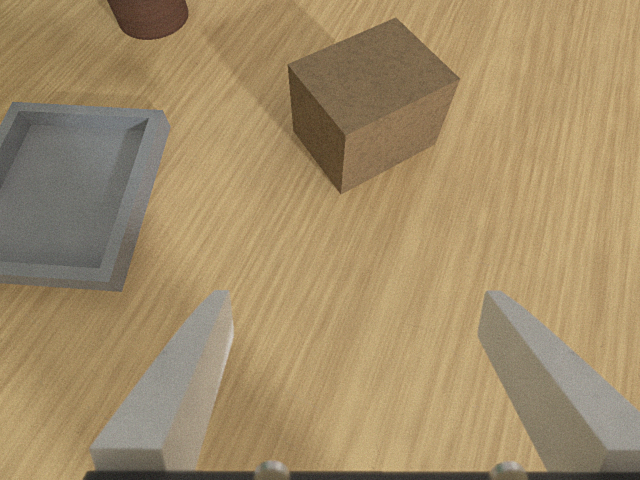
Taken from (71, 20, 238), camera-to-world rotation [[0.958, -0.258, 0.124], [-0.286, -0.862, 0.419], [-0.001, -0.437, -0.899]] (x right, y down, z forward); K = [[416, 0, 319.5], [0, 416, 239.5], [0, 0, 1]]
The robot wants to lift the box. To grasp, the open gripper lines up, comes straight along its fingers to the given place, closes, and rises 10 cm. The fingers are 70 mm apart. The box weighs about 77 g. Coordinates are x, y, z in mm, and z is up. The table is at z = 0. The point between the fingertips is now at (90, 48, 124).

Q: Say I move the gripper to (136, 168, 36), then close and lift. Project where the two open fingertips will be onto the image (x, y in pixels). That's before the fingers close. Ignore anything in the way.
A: (295, 147) and (411, 147)

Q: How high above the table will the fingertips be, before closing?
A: 36 mm

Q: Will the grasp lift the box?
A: No

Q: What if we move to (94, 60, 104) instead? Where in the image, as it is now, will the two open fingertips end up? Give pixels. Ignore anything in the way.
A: (248, 294) and (456, 294)

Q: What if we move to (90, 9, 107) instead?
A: (271, 460) and (523, 461)

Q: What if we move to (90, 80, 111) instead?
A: (221, 236) and (426, 237)

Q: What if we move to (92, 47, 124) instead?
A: (240, 315) and (490, 316)

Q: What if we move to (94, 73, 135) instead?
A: (221, 215) and (468, 216)

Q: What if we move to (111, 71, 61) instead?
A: (295, 290) and (451, 290)

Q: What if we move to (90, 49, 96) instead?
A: (247, 333) and (451, 334)

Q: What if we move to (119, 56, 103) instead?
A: (321, 284) and (525, 284)
